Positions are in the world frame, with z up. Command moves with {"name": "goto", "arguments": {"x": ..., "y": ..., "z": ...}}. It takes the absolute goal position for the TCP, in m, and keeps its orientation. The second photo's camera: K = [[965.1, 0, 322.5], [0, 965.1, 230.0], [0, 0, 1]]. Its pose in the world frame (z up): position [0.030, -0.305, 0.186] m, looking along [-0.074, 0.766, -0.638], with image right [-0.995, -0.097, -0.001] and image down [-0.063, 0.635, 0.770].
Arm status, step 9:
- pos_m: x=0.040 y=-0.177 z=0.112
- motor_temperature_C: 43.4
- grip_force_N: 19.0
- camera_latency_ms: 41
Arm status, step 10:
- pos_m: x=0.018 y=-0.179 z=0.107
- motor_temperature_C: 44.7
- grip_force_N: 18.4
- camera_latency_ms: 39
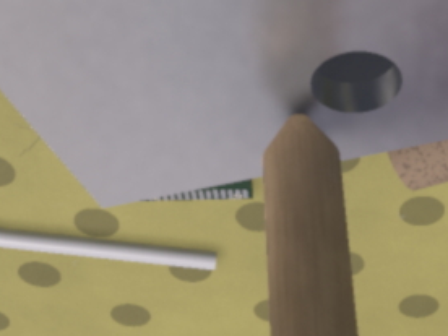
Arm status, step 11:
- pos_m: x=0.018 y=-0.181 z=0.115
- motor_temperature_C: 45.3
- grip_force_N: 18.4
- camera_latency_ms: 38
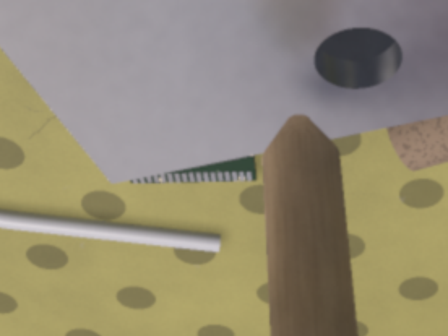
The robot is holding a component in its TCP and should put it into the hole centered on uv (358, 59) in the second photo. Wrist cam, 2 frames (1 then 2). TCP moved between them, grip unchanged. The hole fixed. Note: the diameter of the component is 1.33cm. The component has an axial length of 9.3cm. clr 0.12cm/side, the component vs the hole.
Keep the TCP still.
{"name": "goto", "arguments": {"x": 0.018, "y": -0.181, "z": 0.115}}
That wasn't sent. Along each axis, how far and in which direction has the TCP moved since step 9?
x=-0.022 y=-0.004 z=0.003
